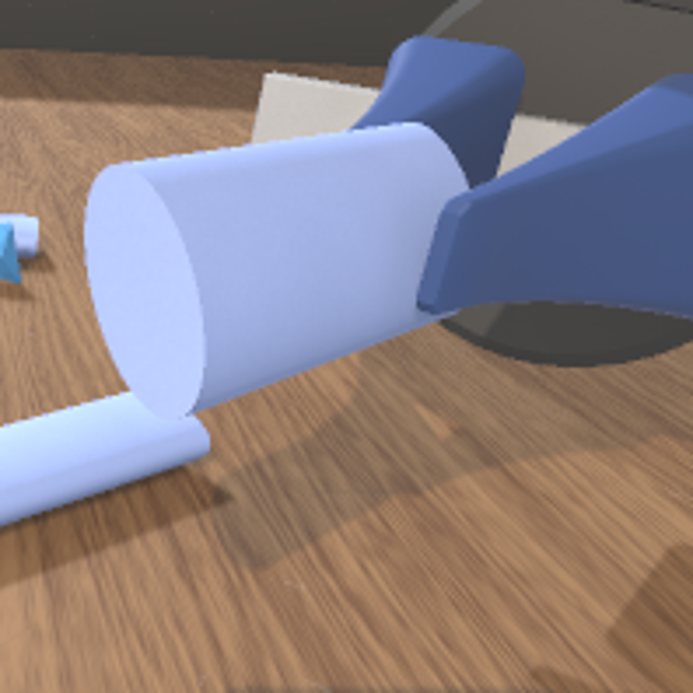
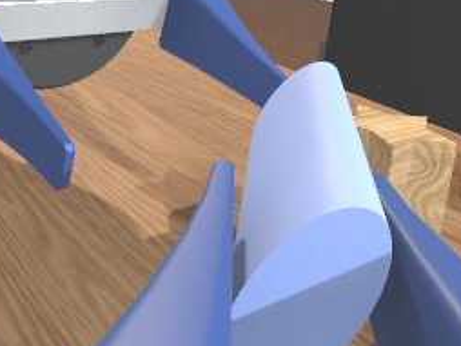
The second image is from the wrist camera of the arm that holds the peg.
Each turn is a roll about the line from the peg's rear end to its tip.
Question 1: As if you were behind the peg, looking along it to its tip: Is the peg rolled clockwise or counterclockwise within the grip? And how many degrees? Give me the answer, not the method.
clockwise, 29°
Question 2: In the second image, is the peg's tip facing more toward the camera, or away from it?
away
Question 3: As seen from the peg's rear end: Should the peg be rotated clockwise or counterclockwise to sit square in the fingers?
counterclockwise
